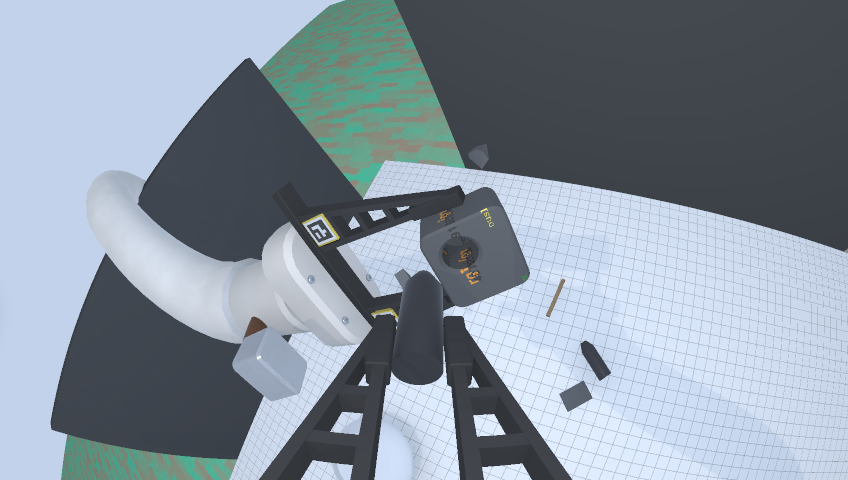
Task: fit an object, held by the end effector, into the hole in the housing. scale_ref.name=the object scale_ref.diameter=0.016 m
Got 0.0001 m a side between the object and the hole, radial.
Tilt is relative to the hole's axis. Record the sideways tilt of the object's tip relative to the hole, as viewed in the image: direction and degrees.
Right, 2.2°

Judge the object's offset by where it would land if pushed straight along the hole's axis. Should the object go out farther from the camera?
No

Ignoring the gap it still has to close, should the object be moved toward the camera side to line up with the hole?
Yes

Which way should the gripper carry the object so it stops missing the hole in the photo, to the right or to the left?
It should carry it to the right.
